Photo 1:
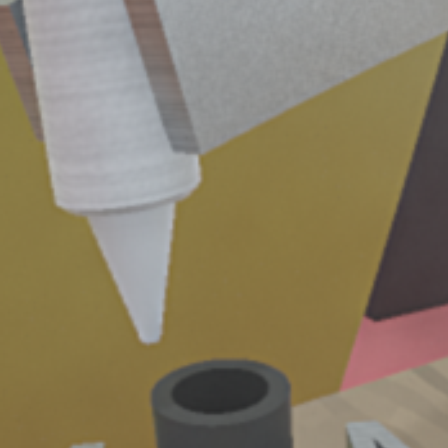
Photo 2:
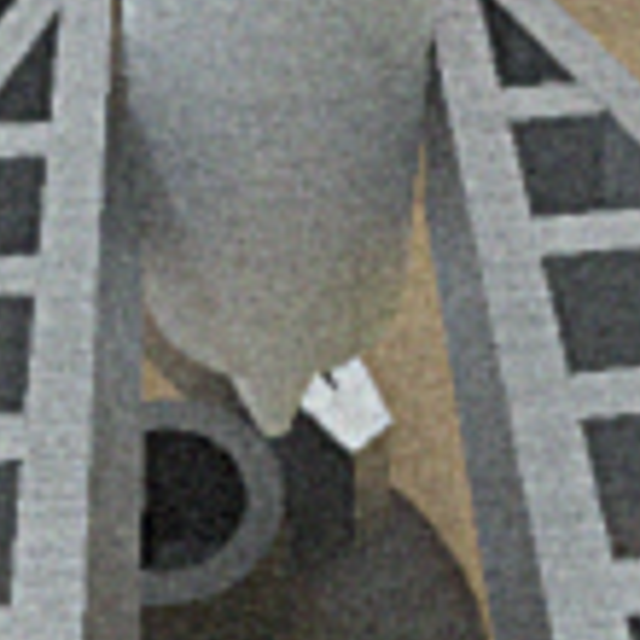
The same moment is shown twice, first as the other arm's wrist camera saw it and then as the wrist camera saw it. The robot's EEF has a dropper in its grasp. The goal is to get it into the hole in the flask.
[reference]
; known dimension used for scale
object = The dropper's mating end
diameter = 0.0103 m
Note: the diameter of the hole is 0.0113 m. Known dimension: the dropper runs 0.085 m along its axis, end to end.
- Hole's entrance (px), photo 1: [220, 389]
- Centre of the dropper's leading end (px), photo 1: [151, 339]
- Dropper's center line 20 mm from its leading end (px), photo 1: [125, 169]
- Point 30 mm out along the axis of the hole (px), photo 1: [198, 130]
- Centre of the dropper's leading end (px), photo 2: [273, 422]
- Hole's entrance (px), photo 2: [164, 498]
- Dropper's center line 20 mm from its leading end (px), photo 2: [274, 248]
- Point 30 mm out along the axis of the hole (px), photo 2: [116, 245]
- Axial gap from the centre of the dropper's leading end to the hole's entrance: 5.6 mm
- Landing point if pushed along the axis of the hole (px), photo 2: [277, 463]
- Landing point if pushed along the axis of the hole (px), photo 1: [156, 382]
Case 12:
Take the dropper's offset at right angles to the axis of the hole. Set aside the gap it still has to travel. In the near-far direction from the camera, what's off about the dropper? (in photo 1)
It's too far from the camera.
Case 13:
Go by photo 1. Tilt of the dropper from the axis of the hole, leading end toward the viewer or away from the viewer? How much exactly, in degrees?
2° toward
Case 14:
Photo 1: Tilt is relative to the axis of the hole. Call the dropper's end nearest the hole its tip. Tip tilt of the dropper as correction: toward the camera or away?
As correction, the tip should be tilted 2° away from the camera.
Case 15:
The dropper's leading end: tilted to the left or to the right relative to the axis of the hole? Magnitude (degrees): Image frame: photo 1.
2° right
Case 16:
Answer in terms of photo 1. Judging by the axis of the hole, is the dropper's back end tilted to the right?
No
